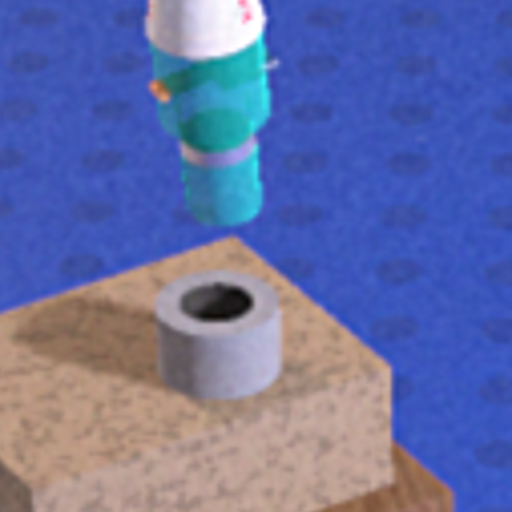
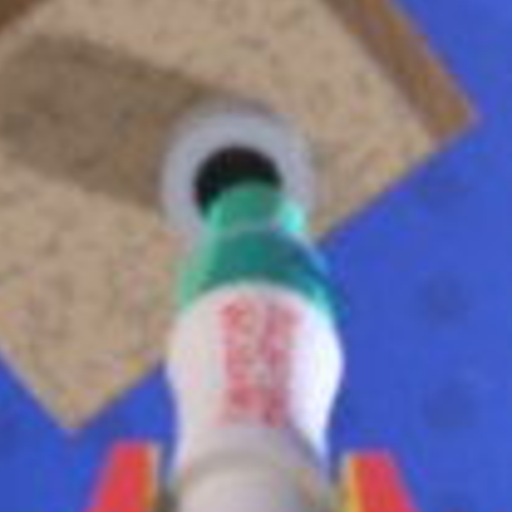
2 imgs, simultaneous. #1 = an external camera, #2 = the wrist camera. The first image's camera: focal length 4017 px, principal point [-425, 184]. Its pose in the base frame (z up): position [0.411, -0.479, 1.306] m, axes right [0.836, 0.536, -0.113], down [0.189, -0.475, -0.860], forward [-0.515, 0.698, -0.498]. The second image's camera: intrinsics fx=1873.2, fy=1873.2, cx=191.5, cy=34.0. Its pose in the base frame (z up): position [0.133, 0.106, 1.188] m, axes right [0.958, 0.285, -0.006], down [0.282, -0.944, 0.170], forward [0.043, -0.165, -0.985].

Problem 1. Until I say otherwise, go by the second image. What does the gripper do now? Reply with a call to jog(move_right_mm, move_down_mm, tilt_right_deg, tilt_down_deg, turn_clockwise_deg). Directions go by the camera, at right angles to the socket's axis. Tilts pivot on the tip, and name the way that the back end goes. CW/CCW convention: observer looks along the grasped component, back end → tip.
jog(-1.9, 0.0, 2, -7, 0)
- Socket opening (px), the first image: [216, 303]
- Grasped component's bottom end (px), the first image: [224, 205]
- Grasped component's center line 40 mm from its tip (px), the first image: [203, 10]
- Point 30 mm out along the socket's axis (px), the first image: [210, 150]
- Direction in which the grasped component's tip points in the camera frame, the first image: [0.18, 0.79, 0.59]
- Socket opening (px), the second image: [237, 188]
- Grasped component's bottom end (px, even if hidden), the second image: [255, 226]
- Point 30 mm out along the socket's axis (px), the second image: [242, 250]
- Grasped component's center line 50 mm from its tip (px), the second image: [251, 418]
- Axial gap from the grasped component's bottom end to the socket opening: 19 mm
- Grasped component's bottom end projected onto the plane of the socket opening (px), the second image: [251, 188]
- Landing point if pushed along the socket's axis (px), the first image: [227, 303]
